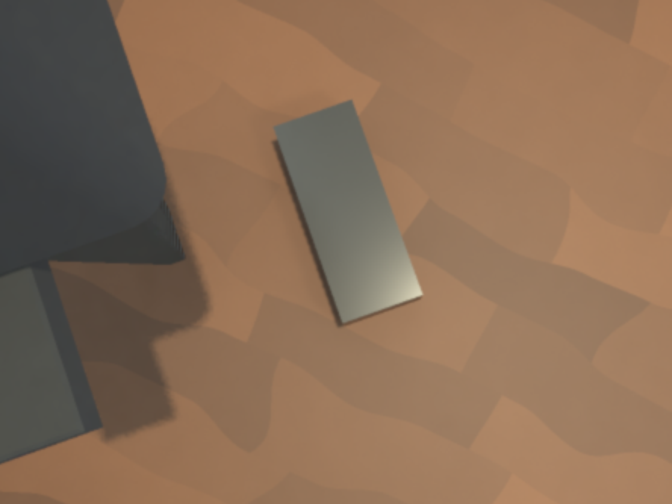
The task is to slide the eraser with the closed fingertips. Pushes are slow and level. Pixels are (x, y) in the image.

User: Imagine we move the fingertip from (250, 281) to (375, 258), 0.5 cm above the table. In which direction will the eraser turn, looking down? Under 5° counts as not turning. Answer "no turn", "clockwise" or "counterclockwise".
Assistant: counterclockwise
